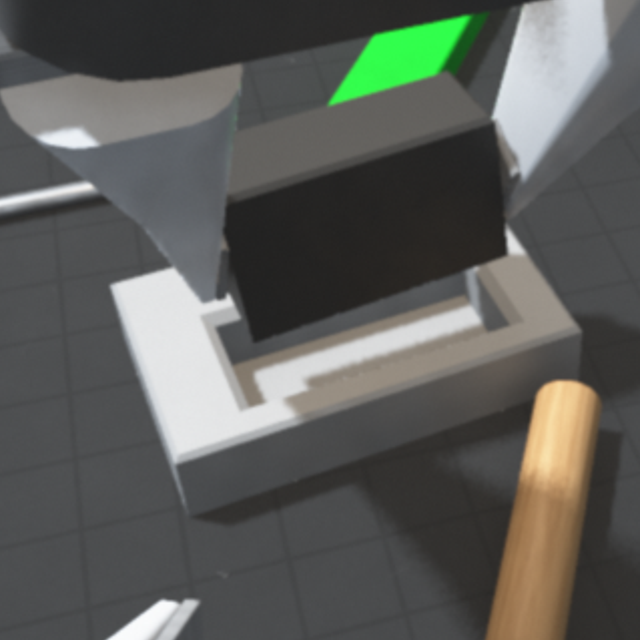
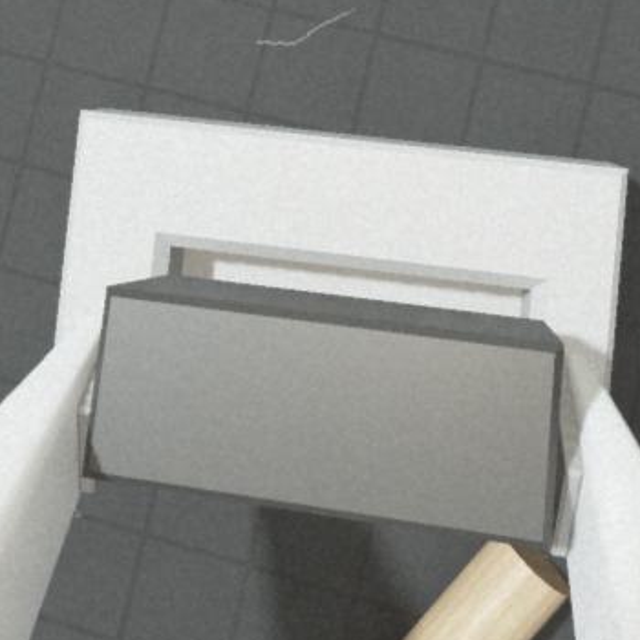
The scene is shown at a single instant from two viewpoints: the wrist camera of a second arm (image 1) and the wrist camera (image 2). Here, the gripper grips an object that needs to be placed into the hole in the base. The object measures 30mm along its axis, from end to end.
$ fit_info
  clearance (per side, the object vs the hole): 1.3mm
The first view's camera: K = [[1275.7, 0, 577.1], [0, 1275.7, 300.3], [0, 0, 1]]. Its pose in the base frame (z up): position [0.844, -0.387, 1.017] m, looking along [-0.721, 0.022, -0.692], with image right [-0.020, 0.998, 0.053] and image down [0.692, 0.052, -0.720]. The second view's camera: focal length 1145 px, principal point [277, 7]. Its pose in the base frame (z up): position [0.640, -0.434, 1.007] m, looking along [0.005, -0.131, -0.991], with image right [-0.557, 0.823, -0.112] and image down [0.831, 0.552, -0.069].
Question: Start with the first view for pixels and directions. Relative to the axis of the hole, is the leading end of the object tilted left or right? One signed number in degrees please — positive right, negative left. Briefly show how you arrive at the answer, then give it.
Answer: Leading end at [367, 272]
20 mm back along its center line: [349, 180]
If it were straight, that would be at [359, 185]
The difference has a component of 9.8 px left
At about 5.95 px/mm, that's 9.8 / 5.95 = 1.6 mm
Its back end leans asin(1.6 / 20) = 5° that way, so its leading end points right
Answer: 5
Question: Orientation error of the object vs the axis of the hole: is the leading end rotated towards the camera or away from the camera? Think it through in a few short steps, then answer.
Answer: If it were straight, the object would be seen about 48° from end-on
It's seen about 53° from end-on
Its back end leans 53 - 48 = 5° away from the camera, so its leading end points towards the camera
Answer: Towards
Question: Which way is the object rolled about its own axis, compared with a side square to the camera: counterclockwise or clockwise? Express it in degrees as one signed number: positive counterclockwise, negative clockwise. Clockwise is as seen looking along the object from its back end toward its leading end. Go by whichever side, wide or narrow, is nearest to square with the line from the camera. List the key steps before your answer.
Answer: Across its leading end, its midline runs from [243, 313] to [482, 233]
Square to the camera, that would run from [238, 295] to [491, 249]
So it's rolled about 14° counterclockwise
Answer: 14
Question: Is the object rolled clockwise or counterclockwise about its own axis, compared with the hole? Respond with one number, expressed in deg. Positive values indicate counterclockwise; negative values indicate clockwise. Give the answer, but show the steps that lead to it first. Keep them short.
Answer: Across its leading end, its midline runs from [243, 313] to [482, 233]
Matched to the hole, that would run from [243, 313] to [482, 233]
So it's rolled about 0°
Answer: 0
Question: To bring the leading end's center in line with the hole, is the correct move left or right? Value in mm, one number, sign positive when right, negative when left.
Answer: -1.4
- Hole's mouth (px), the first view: [363, 318]
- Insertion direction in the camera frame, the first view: [-0.05, 0.72, 0.69]
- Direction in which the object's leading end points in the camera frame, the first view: [0.04, 0.77, 0.64]
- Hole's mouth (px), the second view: [339, 351]
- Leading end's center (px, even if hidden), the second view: [345, 374]
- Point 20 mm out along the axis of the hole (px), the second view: [329, 389]
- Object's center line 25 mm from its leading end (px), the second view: [322, 405]
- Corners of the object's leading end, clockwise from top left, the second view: [178, 281], [534, 326], [524, 474], [161, 421]
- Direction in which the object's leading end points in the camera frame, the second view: [0.15, 0.18, 0.97]
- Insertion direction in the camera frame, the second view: [0.11, 0.07, 0.99]
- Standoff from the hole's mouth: 11.4 mm
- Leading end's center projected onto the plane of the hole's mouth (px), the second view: [349, 353]
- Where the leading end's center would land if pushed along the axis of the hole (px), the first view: [370, 317]
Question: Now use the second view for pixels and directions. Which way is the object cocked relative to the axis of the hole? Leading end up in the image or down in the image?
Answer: Down
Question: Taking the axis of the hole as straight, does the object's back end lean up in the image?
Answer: Yes
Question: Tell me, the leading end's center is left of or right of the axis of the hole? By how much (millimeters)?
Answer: Right, 1.4 mm
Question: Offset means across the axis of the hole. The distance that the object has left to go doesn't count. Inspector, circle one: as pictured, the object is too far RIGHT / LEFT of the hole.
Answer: Right
